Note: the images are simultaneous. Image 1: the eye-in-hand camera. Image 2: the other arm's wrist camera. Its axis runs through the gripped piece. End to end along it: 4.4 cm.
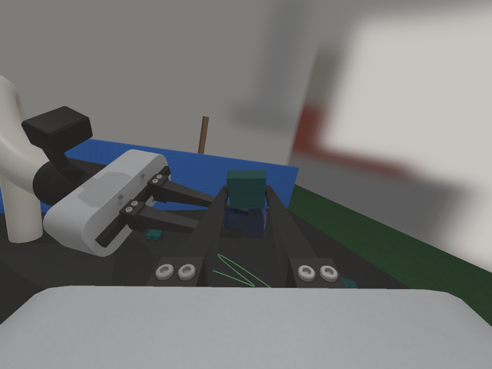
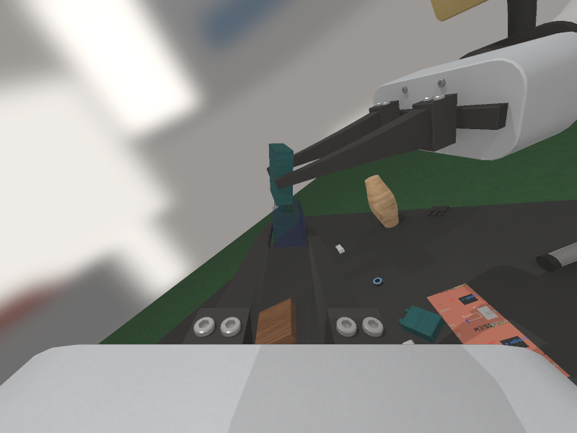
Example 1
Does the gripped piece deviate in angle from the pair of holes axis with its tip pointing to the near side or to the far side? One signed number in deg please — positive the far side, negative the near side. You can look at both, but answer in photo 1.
0
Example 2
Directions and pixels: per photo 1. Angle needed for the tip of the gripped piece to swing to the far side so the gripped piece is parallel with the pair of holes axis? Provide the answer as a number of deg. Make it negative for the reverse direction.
0
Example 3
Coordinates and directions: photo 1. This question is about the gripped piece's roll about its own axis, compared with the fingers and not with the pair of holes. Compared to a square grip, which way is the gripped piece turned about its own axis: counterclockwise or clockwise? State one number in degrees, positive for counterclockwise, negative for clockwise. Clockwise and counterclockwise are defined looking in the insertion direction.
-1
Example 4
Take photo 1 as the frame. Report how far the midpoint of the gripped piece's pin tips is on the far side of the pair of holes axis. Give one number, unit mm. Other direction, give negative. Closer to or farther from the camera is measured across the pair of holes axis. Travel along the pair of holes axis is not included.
5
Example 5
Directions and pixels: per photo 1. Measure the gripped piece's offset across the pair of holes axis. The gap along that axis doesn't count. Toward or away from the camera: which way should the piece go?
Toward the camera
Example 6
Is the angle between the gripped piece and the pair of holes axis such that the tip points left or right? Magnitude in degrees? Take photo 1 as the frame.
Right, 2°
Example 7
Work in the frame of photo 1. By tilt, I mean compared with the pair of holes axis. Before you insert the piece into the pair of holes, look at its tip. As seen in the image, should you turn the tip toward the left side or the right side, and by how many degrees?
The left side, 2 degrees
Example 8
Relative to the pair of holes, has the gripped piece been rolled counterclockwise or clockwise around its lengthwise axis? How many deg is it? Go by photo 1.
Counterclockwise, 8°
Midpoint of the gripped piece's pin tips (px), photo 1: (247,208)
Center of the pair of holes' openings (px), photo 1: (245,212)
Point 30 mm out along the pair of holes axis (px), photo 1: (245,190)
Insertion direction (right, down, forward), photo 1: [0.00, 0.74, 0.67]
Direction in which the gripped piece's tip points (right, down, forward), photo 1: [0.04, 0.74, 0.67]
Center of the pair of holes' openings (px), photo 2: (287,206)
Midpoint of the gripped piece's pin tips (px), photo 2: (280,205)
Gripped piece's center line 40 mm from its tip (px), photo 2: (280,152)
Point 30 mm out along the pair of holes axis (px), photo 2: (287,167)
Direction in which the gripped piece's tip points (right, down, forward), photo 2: [-0.01, 0.90, 0.44]
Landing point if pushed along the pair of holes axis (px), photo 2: (280,205)
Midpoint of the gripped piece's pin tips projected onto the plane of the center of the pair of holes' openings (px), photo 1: (247,208)
